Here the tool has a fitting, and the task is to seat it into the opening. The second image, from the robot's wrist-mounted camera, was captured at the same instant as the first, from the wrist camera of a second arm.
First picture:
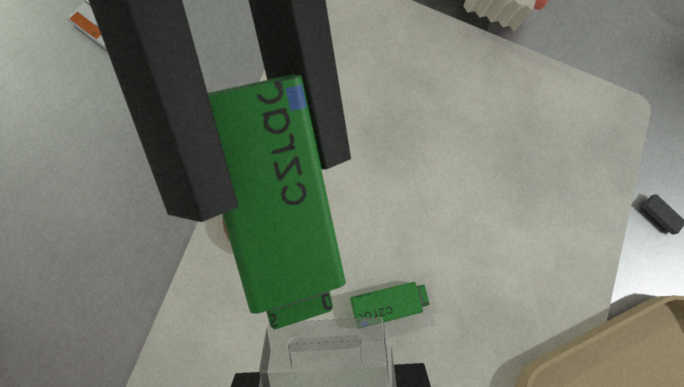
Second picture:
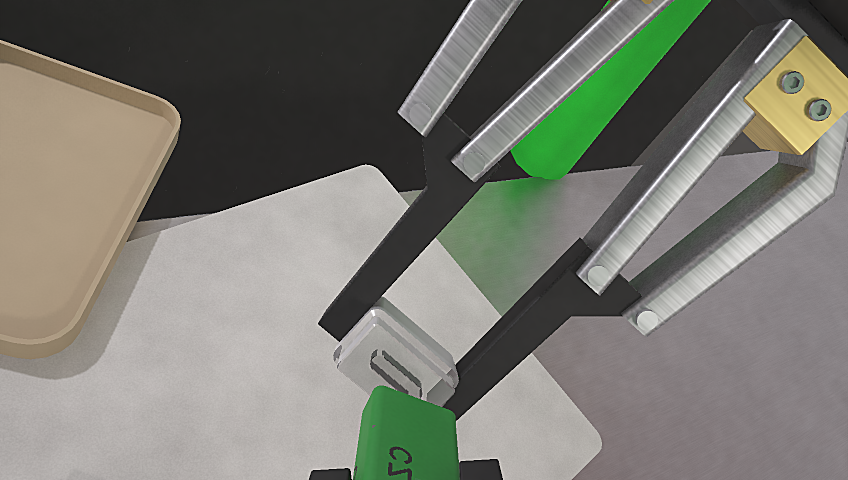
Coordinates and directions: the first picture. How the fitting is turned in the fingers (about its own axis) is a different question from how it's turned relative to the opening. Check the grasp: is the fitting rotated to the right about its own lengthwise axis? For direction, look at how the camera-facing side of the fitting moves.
no

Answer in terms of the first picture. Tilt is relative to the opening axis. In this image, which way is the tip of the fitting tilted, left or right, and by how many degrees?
Right, 6 degrees

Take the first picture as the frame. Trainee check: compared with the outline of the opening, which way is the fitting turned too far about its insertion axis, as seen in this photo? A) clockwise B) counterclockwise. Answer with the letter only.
B

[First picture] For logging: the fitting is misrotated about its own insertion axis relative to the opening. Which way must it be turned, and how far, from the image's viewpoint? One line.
clockwise 18 degrees

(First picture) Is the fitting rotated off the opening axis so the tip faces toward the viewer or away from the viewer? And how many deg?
toward, 13°

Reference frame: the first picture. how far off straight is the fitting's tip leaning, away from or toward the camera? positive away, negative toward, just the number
-13°

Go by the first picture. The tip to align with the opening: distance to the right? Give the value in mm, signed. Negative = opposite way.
+3.4

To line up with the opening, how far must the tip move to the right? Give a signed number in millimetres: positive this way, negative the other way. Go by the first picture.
+3.4
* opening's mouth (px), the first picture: (324, 342)
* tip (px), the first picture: (302, 318)
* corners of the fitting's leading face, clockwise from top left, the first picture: (272, 325), (330, 306), (332, 310), (273, 330)
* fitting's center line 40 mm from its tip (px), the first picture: (248, 99)
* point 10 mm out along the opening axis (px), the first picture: (319, 300)
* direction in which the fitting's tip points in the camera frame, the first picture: [0.19, 0.94, 0.30]
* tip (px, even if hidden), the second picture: (409, 399)
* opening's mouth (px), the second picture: (396, 379)
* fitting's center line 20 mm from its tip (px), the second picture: (407, 464)
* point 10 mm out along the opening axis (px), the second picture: (396, 395)
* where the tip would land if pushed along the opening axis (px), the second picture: (408, 388)
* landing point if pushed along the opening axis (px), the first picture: (306, 343)
